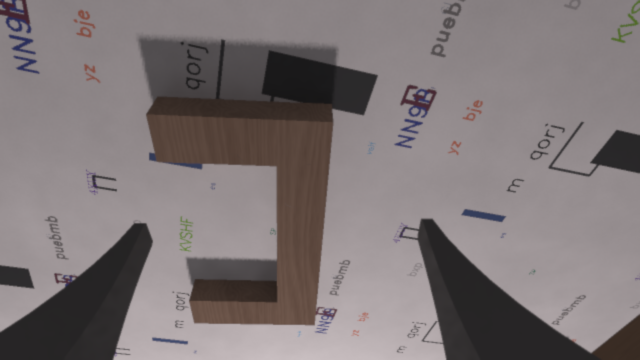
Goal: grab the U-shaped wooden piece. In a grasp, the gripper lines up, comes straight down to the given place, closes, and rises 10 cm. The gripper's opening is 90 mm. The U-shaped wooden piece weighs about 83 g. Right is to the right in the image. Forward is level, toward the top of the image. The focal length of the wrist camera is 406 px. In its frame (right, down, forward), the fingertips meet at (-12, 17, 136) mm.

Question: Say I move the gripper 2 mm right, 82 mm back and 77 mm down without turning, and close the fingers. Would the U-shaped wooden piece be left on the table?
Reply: No

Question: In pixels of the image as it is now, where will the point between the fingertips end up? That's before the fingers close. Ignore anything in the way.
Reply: (302, 235)

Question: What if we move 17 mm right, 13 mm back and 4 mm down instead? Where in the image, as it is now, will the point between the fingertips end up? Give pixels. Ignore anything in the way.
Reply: (335, 247)

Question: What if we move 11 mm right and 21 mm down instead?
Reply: (316, 189)
